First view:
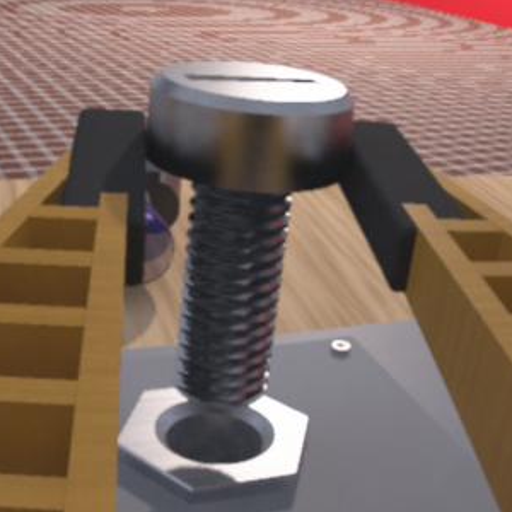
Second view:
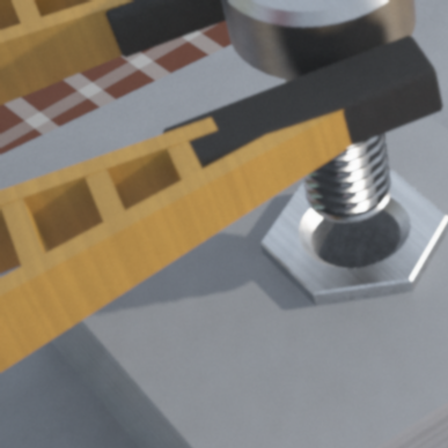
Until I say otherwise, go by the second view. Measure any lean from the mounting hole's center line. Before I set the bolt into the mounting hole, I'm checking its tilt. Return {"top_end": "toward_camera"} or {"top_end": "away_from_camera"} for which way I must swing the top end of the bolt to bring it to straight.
{"top_end": "away_from_camera"}
